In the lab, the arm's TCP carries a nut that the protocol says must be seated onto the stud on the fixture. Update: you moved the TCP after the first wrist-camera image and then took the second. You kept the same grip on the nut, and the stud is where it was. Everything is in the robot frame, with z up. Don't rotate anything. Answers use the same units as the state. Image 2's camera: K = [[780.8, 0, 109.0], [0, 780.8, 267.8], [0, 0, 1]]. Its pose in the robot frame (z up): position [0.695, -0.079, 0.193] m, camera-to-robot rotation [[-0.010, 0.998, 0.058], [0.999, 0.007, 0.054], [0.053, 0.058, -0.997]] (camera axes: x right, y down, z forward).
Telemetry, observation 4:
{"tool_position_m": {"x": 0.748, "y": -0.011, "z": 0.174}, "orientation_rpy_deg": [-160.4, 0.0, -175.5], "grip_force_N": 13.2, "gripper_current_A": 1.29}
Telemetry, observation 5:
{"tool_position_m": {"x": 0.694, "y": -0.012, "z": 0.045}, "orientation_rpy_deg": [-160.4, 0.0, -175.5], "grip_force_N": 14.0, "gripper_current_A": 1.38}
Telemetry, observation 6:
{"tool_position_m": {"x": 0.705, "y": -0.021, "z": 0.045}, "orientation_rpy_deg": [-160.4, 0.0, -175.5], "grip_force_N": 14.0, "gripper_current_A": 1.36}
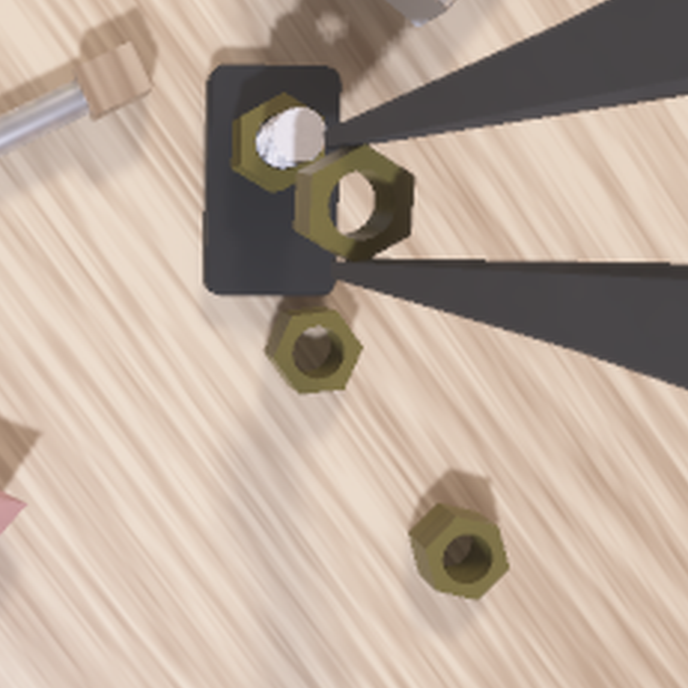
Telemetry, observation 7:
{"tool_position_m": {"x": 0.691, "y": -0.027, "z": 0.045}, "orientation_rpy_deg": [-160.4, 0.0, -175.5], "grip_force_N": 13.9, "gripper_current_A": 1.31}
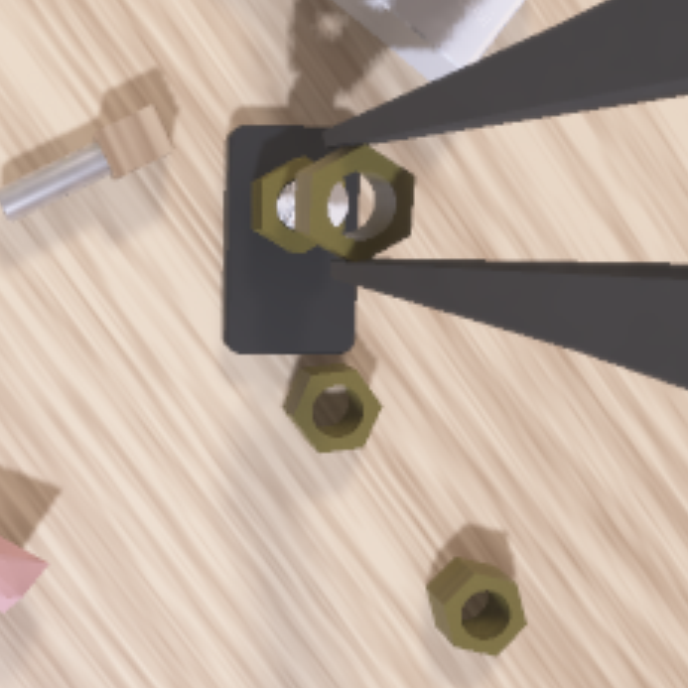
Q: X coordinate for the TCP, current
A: 0.691 m
